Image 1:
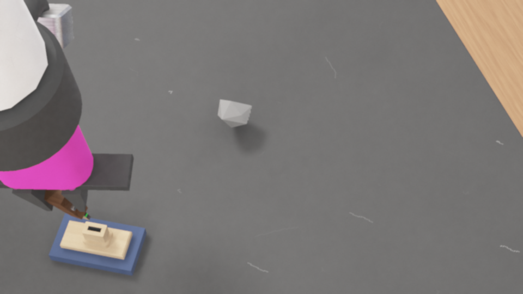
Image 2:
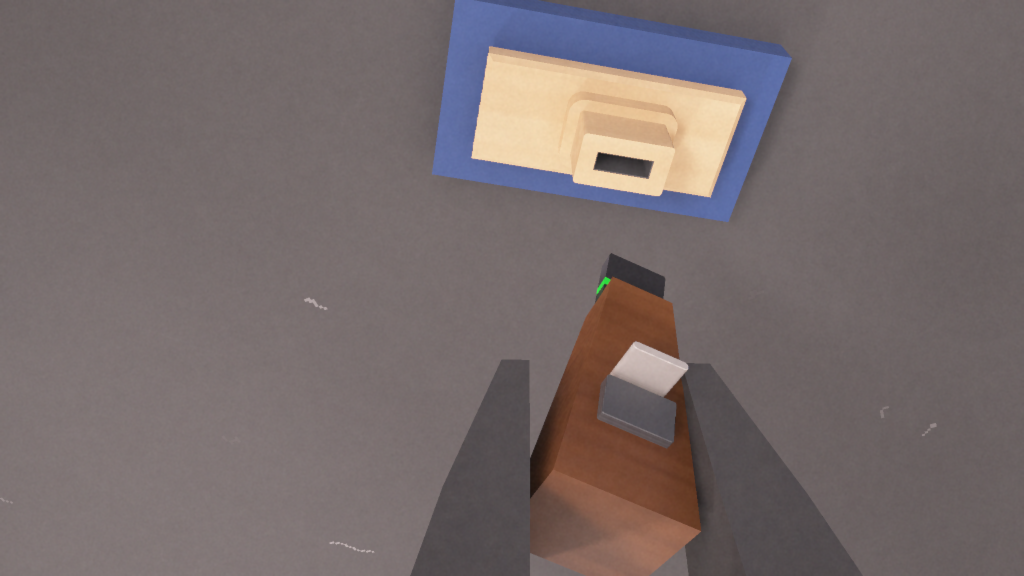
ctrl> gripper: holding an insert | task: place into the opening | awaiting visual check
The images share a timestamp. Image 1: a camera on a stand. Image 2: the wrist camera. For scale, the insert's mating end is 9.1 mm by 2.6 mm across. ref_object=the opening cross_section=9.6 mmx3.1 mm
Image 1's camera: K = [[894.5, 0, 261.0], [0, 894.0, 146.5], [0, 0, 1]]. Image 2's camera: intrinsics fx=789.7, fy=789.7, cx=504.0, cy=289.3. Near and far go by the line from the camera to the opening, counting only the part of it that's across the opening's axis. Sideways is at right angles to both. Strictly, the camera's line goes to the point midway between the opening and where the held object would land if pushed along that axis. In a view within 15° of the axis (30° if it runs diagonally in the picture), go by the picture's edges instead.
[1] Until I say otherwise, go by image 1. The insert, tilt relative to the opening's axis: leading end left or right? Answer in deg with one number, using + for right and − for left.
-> +13

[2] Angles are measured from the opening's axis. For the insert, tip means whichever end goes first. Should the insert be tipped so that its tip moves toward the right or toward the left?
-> Its tip should move toward the left.
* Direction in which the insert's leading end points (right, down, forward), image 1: [0.24, 0.45, 0.86]
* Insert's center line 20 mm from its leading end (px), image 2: (619, 368)

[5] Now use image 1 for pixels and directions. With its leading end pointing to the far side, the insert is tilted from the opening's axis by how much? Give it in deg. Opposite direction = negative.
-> 0
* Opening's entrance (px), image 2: (623, 165)
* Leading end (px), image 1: (84, 216)
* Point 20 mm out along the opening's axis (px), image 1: (88, 215)
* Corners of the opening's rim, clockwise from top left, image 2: (598, 152), (653, 161), (648, 178), (594, 169)
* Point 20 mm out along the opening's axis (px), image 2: (637, 224)
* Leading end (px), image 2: (634, 270)

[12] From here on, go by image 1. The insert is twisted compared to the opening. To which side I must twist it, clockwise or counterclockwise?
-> Counterclockwise

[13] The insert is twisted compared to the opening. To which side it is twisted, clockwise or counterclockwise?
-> Clockwise

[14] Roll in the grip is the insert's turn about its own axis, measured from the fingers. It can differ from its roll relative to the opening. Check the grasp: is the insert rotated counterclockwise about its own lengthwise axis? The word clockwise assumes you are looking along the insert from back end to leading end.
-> No

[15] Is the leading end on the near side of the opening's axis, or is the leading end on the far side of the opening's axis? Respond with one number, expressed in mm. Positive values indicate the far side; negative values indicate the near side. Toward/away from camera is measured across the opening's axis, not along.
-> -3.6

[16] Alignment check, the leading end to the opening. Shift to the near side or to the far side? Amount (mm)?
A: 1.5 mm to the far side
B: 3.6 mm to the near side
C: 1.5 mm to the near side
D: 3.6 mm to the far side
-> D
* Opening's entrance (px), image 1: (94, 229)
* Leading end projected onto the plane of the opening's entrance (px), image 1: (92, 234)
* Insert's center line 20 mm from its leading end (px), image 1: (72, 205)
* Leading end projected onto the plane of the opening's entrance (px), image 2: (616, 188)
